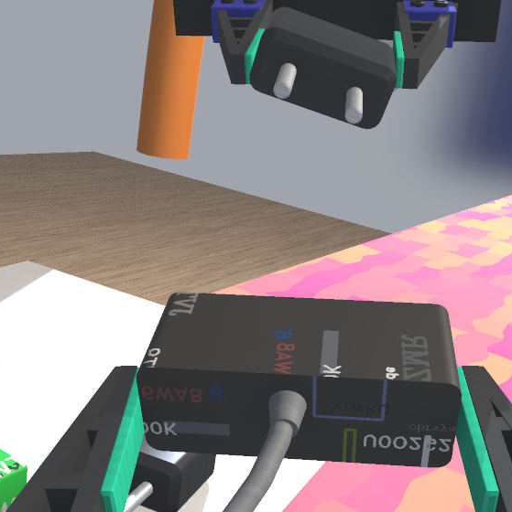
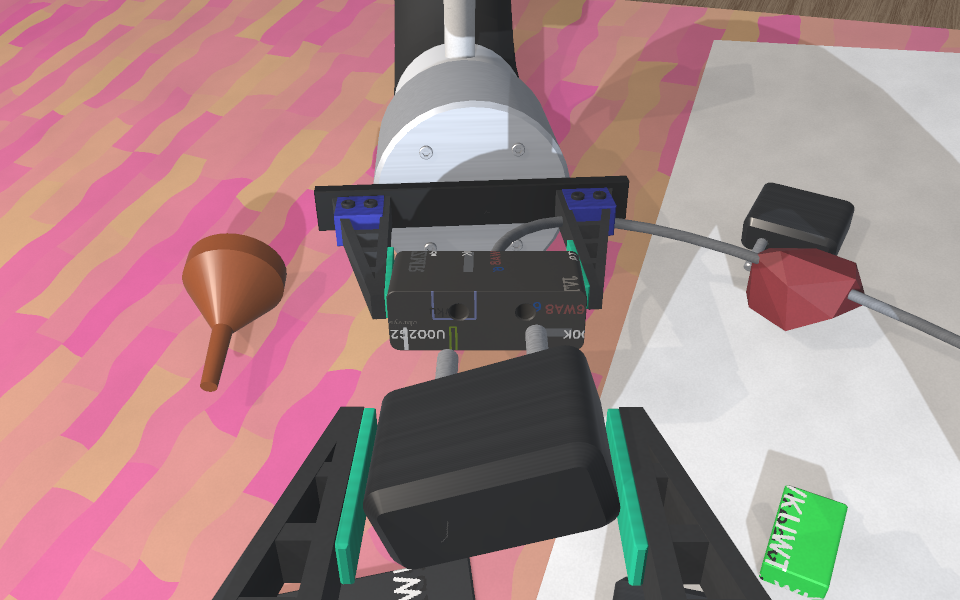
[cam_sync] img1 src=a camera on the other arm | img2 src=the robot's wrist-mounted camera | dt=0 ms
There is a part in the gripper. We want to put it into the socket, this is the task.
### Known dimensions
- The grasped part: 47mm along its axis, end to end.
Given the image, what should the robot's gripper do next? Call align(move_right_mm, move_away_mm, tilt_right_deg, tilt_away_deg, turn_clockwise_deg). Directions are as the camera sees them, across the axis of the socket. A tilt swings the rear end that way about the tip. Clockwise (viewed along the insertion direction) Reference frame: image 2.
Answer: align(0.2, 27.9, 0, 0, 18)

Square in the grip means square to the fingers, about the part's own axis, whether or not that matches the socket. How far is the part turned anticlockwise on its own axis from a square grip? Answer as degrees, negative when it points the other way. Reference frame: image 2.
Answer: +18

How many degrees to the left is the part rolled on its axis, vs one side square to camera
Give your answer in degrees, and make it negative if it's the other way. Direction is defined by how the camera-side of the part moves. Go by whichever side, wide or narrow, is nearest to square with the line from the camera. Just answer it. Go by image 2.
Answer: +18
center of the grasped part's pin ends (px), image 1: (317, 103)
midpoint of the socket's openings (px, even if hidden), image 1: (298, 325)
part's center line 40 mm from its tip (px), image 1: (326, 59)
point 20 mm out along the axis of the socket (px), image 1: (306, 273)
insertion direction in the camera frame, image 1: [-0.08, 0.53, -0.85]
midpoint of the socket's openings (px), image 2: (492, 312)
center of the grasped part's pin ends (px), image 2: (491, 344)
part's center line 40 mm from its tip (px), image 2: (491, 487)
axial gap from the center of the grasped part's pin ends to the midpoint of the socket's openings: 55.5 mm
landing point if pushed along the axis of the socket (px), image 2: (491, 223)
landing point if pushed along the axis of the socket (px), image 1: (299, 203)
